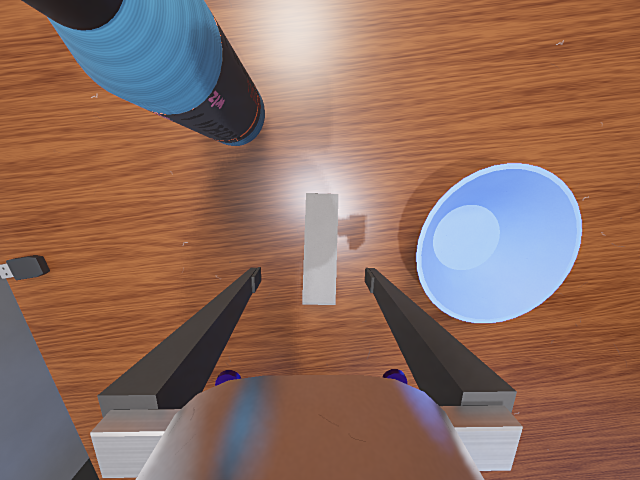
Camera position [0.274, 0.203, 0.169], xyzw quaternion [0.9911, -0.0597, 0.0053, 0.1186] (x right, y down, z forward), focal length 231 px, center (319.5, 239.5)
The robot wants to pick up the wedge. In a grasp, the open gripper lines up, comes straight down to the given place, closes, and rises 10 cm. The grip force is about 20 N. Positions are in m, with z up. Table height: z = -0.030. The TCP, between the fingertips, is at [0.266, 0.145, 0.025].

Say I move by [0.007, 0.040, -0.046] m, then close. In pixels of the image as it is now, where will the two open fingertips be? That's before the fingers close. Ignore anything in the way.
[273, 206] and [357, 207]

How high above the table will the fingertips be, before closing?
0.009 m

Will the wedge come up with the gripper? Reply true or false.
false

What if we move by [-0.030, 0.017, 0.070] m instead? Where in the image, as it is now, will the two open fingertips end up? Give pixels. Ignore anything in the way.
[123, 314] and [319, 314]

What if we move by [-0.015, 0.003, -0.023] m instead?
[247, 261] and [338, 261]

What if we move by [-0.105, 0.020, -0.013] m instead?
[112, 257] and [212, 258]

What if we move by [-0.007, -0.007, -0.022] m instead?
[260, 272] and [350, 272]

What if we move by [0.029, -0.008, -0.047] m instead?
[308, 257] and [387, 258]

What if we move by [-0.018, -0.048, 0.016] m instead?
[241, 356] and [348, 355]

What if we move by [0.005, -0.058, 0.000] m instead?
[282, 347] and [377, 347]

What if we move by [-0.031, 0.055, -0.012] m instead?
[203, 194] and [308, 196]
